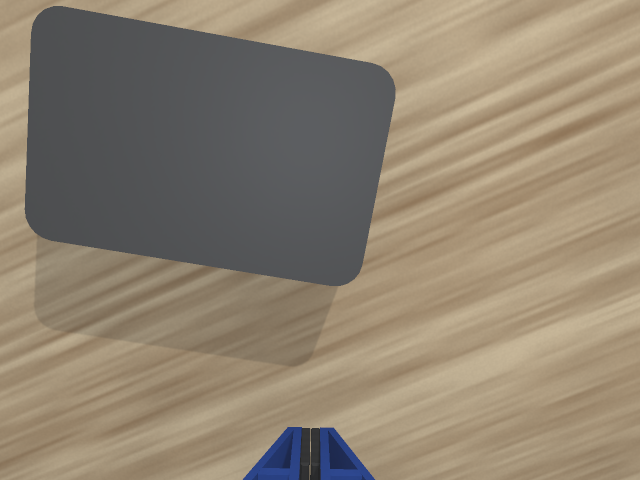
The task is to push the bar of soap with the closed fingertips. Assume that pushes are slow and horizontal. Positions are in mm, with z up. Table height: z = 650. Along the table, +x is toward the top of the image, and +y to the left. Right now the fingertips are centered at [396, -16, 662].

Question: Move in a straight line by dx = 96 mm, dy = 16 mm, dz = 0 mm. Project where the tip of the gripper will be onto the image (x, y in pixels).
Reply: [241, 95]

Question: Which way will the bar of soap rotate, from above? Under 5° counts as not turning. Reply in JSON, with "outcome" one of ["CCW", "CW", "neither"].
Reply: {"outcome": "CCW"}
